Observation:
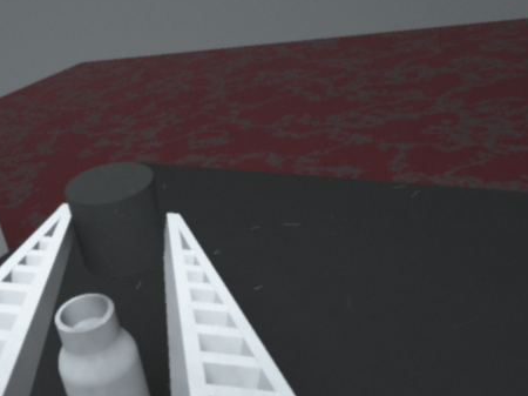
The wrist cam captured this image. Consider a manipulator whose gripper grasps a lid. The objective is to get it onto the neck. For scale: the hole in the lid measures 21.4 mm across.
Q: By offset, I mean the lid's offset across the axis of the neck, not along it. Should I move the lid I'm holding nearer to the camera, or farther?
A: I should move it farther.
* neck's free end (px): [84, 311]
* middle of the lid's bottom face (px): [124, 253]
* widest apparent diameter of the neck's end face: 61 px
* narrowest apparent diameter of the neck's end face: 35 px
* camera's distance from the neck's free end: 17.4 cm
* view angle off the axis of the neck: 55 degrees
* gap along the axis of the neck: 20.6 mm
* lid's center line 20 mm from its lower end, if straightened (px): [109, 193]
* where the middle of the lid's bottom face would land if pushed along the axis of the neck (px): [138, 309]
